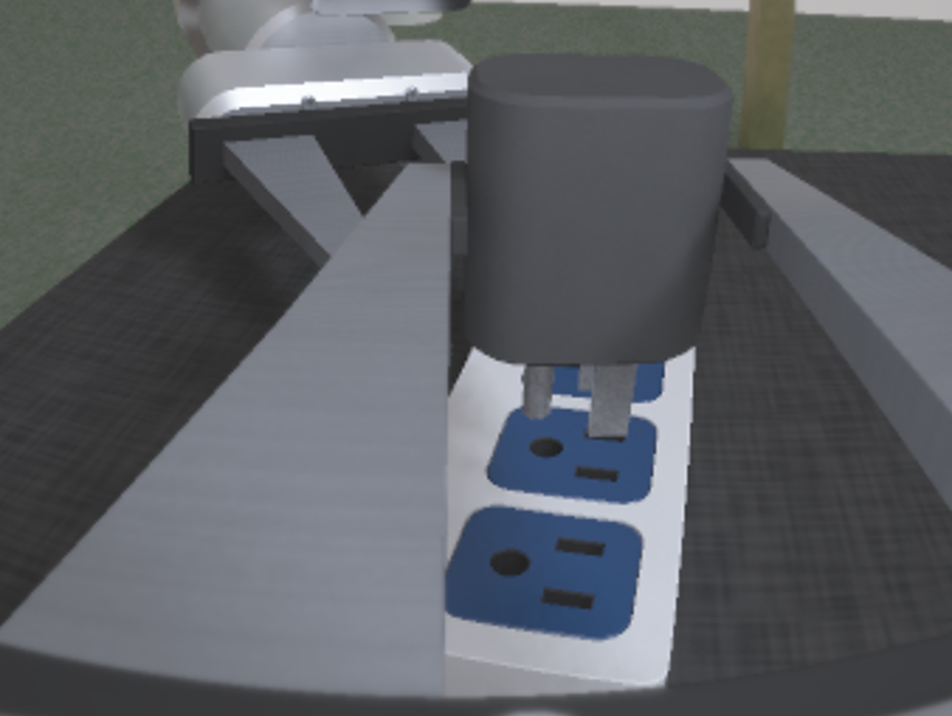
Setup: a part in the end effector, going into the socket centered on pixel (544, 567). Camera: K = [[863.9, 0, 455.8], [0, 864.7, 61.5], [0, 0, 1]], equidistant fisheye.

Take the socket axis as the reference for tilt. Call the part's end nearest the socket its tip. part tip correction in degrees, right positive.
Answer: 1.5
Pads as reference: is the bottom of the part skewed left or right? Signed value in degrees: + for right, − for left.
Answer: -1.1
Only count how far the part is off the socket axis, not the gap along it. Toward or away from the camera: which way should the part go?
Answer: Toward the camera
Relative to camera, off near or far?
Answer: Far
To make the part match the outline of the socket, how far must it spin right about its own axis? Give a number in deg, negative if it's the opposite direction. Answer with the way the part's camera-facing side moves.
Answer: -15.4
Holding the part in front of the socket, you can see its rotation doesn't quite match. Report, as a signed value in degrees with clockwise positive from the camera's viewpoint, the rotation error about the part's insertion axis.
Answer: -15.4 degrees
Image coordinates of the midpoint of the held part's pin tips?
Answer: [571, 412]
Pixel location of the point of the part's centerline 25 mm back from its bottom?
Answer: [584, 284]
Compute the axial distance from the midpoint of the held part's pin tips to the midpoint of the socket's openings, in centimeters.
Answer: 2.39
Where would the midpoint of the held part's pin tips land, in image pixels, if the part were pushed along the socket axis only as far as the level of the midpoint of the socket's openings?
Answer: [562, 514]
